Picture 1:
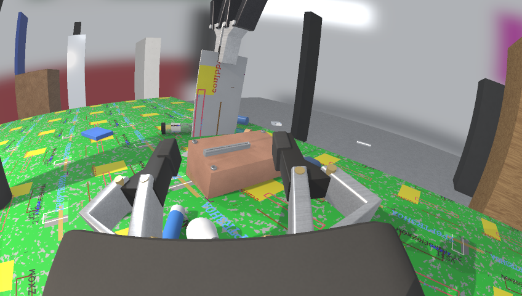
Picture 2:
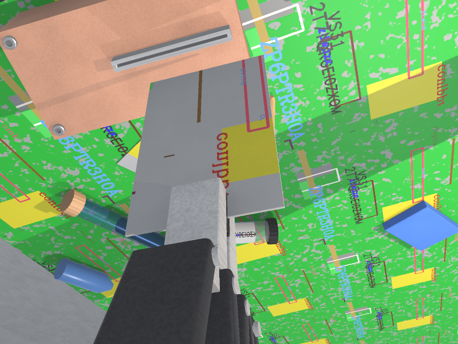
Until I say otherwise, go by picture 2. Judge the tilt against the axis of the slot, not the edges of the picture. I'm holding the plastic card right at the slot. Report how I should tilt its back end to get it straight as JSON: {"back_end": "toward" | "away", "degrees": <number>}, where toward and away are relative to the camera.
{"back_end": "toward", "degrees": 12.0}
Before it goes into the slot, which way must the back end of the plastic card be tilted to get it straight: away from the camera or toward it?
The back end must be tilted 12.0° toward the camera.
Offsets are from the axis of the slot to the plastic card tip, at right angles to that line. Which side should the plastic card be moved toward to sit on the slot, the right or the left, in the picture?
left
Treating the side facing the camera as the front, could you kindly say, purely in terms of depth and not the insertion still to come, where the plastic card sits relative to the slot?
Behind it
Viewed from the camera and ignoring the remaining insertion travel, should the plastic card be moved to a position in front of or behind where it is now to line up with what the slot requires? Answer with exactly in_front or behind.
in_front
